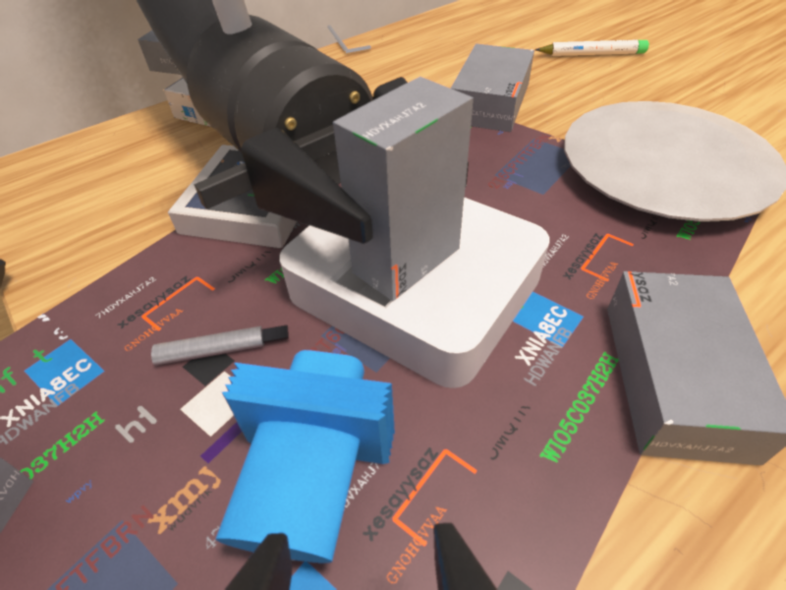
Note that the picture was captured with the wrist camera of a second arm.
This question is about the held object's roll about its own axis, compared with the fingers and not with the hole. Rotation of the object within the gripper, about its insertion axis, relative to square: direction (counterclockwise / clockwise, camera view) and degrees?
counterclockwise, 7°
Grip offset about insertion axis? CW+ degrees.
-7°
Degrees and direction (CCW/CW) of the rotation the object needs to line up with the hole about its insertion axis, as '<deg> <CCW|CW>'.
10 CCW
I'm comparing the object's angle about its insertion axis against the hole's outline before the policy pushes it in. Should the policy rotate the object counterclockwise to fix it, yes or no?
Yes.
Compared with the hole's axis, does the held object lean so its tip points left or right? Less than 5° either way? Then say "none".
none
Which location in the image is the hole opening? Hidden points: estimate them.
[389, 260]
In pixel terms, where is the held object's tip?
[406, 260]
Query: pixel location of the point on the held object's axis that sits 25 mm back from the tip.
[406, 218]
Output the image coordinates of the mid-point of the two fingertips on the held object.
[418, 202]
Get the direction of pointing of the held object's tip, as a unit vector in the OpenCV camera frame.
[0.03, 0.67, 0.75]
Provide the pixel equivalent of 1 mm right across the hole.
2.2
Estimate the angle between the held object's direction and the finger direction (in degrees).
90
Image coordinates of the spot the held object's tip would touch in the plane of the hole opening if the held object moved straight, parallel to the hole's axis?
[406, 260]
